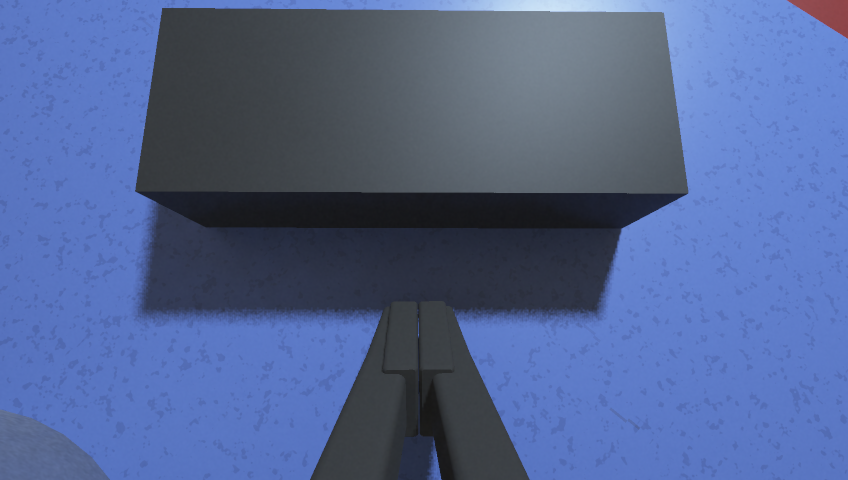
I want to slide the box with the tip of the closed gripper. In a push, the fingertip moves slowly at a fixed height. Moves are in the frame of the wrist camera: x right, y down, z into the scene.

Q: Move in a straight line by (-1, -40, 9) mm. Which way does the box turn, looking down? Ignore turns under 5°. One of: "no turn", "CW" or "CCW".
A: no turn

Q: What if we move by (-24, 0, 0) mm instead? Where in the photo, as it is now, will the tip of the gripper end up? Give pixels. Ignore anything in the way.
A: (319, 330)

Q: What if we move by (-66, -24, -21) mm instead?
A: (72, 226)

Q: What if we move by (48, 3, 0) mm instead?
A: (617, 343)

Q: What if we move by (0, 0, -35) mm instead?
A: (415, 375)
